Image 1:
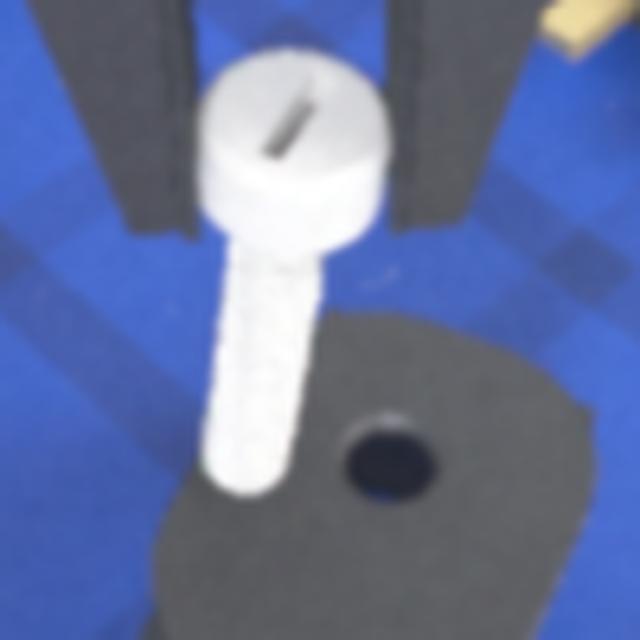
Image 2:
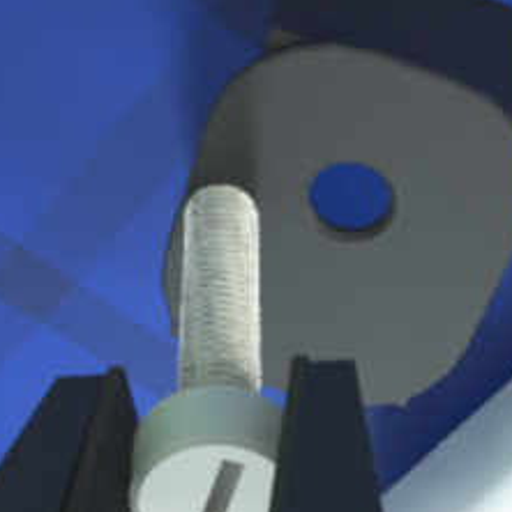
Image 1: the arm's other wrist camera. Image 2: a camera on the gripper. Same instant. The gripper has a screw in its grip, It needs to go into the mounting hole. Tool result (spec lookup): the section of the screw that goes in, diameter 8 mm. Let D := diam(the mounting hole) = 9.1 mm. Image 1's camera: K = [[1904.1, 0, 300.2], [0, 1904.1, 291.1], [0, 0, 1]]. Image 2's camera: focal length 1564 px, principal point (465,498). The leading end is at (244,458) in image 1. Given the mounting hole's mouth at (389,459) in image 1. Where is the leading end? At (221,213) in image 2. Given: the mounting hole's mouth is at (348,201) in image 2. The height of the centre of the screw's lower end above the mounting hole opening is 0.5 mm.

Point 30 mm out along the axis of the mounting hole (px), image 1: (405,275)
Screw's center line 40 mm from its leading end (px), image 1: (285,197)
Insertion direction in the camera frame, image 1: [-0.01, 0.60, 0.80]
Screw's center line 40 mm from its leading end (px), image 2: (218,435)
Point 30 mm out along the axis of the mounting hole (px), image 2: (335,362)
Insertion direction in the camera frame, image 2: [-0.01, -0.67, 0.75]
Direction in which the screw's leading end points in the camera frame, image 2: [-0.11, -0.65, 0.75]
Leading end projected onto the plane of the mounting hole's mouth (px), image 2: (222,211)
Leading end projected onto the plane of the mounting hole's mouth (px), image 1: (245,460)
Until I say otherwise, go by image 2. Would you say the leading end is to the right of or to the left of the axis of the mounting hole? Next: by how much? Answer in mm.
Left, 13.8 mm
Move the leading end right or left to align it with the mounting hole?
Right
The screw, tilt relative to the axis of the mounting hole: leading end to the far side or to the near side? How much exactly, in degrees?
Far side, 1.8 deg
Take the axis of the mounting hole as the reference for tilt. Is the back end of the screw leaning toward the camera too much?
Yes
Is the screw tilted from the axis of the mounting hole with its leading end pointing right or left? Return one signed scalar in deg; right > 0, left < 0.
-5.3
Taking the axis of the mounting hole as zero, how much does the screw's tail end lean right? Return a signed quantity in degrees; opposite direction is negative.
5.3
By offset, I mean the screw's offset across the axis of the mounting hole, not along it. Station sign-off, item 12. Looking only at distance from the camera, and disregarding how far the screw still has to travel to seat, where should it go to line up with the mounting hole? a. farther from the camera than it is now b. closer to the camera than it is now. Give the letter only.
b
